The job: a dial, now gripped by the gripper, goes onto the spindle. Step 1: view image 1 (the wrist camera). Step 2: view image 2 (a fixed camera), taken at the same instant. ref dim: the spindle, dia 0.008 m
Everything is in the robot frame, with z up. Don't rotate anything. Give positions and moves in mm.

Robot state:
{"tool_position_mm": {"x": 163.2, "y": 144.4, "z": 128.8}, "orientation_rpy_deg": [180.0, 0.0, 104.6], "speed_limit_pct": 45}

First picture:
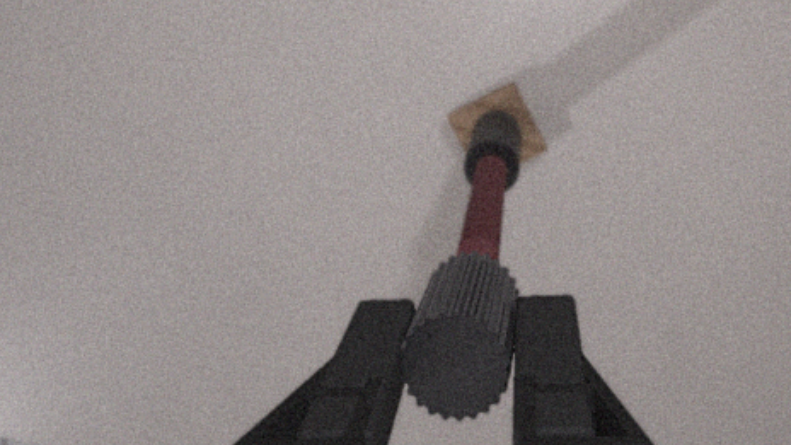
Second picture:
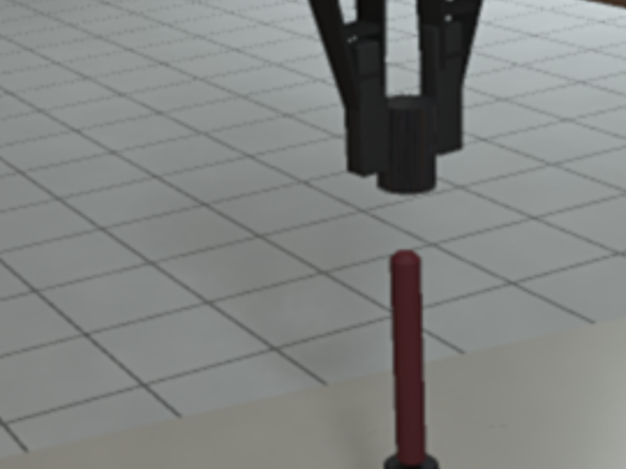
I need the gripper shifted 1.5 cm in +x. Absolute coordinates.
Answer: {"x": 178.2, "y": 144.4, "z": 128.8}
